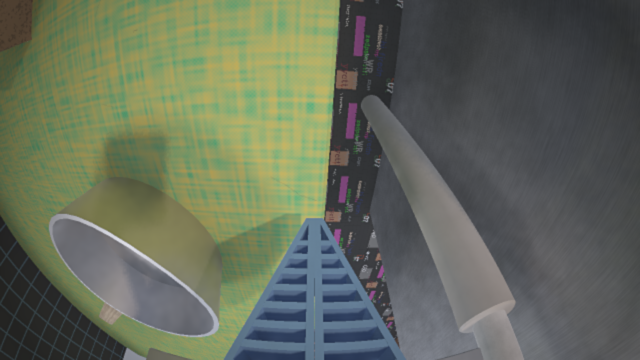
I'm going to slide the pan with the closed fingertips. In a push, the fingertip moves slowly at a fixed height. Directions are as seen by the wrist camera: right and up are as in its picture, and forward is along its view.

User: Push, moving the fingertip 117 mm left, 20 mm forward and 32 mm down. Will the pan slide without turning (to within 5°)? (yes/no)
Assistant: yes

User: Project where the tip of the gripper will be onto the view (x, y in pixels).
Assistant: (158, 256)

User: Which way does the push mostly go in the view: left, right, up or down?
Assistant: left

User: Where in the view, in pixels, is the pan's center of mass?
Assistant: (139, 262)

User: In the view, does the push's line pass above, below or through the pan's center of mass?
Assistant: Through it

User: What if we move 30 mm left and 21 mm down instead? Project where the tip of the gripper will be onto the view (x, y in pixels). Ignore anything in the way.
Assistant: (262, 262)

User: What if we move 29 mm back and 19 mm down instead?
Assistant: (313, 281)
